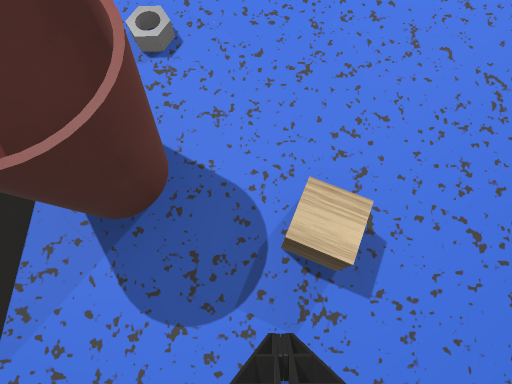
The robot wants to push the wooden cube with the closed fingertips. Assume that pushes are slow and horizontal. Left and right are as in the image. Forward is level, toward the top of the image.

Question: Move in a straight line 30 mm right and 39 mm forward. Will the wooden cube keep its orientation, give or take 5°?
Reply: No

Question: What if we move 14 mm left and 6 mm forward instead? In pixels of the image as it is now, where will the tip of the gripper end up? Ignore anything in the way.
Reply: [249, 330]

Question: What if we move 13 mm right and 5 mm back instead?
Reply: [309, 357]

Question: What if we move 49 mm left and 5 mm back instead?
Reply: [173, 356]

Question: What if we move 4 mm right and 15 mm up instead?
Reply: [291, 350]
